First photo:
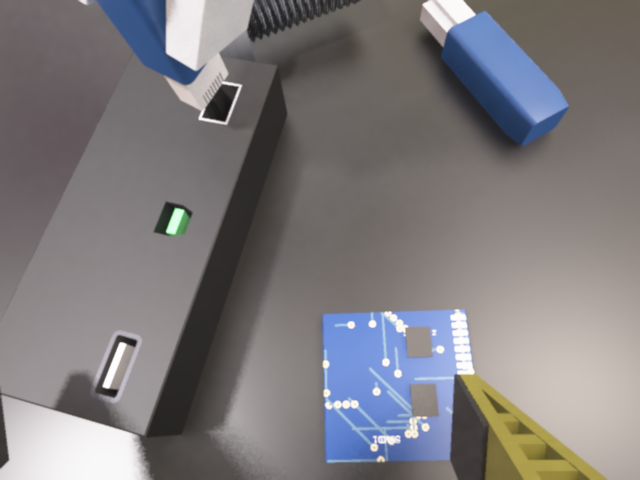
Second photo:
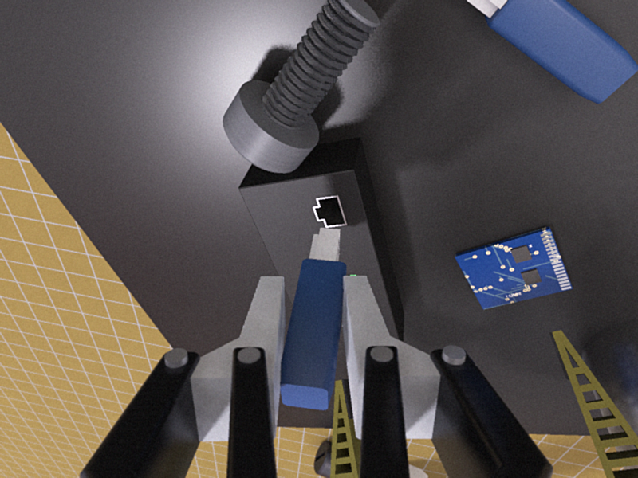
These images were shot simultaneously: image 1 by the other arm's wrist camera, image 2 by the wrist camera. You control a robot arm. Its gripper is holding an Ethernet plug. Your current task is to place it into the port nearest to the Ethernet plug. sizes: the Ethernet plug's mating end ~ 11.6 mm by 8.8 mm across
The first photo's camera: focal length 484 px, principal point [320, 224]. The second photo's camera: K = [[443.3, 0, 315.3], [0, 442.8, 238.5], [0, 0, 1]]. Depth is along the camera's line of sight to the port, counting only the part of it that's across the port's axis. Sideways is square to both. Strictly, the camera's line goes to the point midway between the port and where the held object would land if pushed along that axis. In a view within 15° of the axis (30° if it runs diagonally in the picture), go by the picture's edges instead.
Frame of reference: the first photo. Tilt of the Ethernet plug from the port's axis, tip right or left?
right
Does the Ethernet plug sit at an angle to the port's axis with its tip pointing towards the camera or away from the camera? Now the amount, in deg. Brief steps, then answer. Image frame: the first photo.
If it were straight, the Ethernet plug would be seen about 41° from end-on
It's seen about 36° from end-on
Its back end leans 41 - 36 = 5° towards the camera, so its tip points away from the camera
Answer: 5° away
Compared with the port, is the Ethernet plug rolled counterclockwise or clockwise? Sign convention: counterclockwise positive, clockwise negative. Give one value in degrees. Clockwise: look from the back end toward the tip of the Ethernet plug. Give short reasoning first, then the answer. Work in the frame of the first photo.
Across its tip, its midline runs from [191, 106] to [217, 69]
Matched to the port, that would run from [197, 108] to [211, 67]
So it's rolled about 16° clockwise
Answer: -16
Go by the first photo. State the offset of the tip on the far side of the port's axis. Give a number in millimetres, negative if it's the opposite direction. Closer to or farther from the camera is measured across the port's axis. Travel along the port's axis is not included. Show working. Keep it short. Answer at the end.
The first photo: tip at [205, 87], port at [220, 102]
The second photo: tip at [330, 240], port at [331, 211]
Let g be the gap along the axis, d the offset away from the first photo's camera, and s the offset to the right in the first photo
s ≈ -2.2 mm
In the first photo it looks 4.5 mm out along the axis: 0.63 g + 0.78 d + 0.01 s = 4.5
In the second photo it looks 9.4 mm out along the axis: 0.61 g - 0.34 d - 0.71 s = 9.4
Solving: g = 11.1 mm, d = -3.2 mm
Answer: -3.2
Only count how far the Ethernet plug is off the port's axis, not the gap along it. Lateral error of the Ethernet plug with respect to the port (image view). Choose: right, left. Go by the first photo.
Left
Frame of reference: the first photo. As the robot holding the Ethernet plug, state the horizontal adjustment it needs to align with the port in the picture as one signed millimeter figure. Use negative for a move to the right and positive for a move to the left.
-2.2 mm
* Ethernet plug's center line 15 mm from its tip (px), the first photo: [183, 49]
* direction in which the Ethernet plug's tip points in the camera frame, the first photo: [0.08, 0.27, 0.96]
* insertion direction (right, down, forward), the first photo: [0.06, 0.38, 0.92]
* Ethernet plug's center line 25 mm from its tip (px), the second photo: [320, 299]
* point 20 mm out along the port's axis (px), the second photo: [322, 248]
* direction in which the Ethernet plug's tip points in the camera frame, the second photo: [0.14, -0.72, 0.68]
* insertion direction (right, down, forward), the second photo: [0.18, -0.64, 0.75]
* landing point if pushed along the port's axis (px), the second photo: [334, 220]
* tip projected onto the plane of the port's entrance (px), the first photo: [216, 113]
